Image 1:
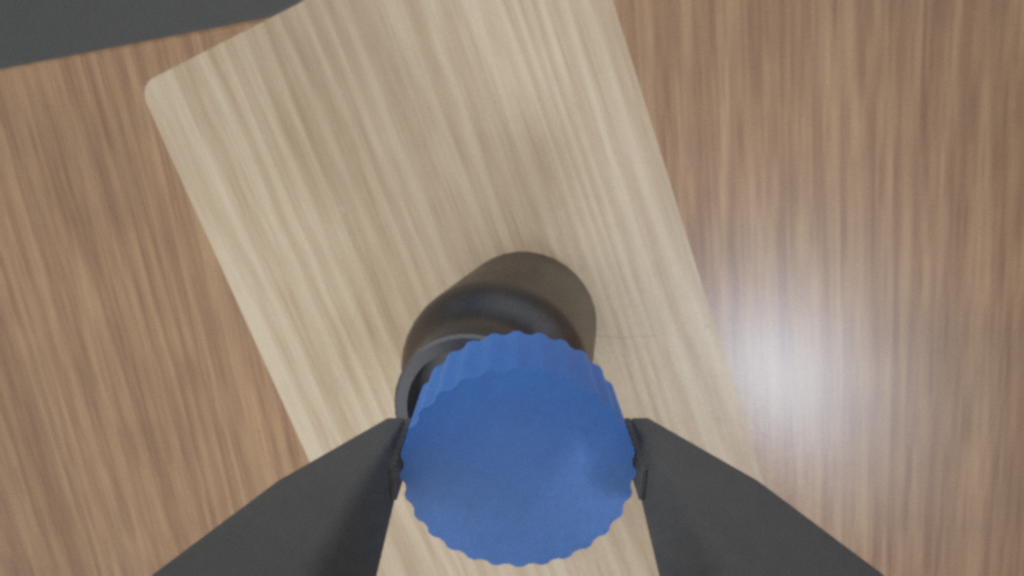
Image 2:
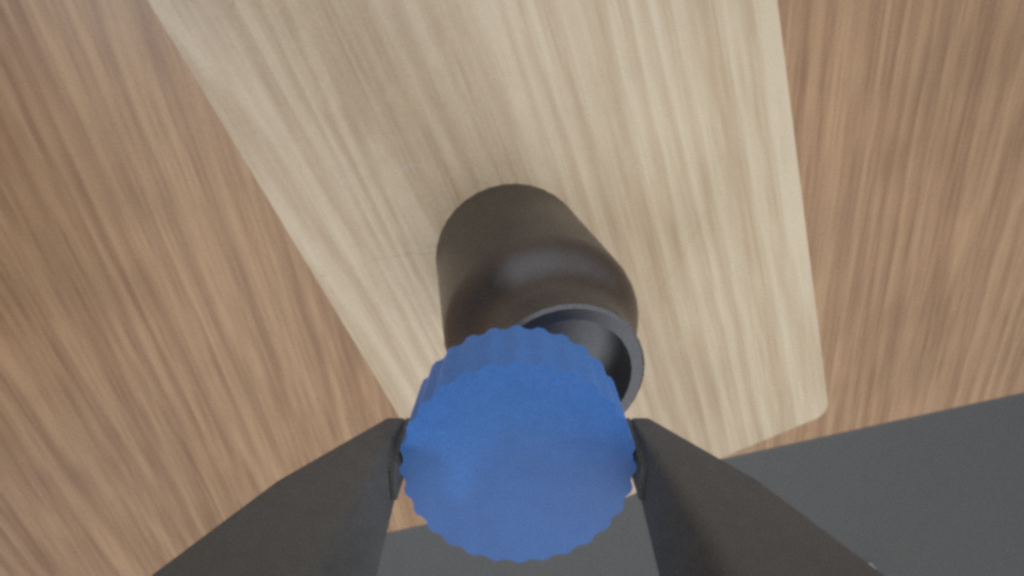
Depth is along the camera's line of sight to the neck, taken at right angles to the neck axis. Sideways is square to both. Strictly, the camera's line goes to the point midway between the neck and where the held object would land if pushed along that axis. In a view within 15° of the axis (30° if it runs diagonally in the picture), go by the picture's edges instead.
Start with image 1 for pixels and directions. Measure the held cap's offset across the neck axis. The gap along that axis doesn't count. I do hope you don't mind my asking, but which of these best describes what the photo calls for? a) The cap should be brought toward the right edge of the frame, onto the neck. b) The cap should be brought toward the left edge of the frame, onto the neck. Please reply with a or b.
b
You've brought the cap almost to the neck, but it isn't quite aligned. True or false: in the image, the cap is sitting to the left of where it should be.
False
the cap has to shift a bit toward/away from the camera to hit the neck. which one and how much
away, 10 mm
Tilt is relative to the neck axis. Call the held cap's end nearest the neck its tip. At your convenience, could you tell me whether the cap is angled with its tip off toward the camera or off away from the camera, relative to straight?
Toward
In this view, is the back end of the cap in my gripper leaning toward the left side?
No
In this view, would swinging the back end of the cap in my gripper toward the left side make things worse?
No
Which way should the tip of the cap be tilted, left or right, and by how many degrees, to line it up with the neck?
Right, 11 degrees
